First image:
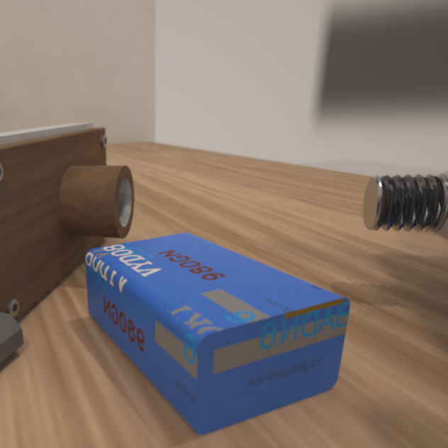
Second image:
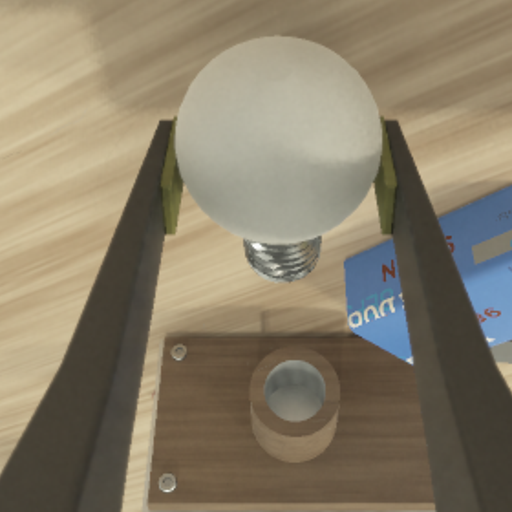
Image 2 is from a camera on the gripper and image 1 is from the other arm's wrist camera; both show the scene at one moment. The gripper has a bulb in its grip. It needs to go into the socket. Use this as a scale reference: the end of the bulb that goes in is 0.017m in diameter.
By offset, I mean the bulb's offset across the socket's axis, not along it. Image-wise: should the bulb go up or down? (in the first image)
Down
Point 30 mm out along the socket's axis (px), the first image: [211, 204]
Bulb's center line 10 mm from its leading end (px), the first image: [409, 203]
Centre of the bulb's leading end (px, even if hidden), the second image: [282, 249]
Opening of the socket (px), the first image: [125, 202]
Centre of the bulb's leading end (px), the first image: [370, 203]
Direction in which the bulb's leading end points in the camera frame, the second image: [0.02, 0.69, 0.73]
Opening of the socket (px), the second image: [295, 389]
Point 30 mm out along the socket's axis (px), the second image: [296, 342]
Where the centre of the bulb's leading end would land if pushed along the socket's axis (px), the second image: [281, 392]
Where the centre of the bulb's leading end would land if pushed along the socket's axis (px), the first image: [127, 198]
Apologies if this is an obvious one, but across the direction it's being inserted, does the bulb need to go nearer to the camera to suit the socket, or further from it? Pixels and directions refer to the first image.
nearer
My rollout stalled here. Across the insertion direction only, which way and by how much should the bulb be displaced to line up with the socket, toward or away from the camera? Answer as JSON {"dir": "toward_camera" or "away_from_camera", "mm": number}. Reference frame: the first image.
{"dir": "toward_camera", "mm": 3.5}
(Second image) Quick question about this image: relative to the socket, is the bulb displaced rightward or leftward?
It's displaced leftward.
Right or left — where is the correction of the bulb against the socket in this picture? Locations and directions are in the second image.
Right
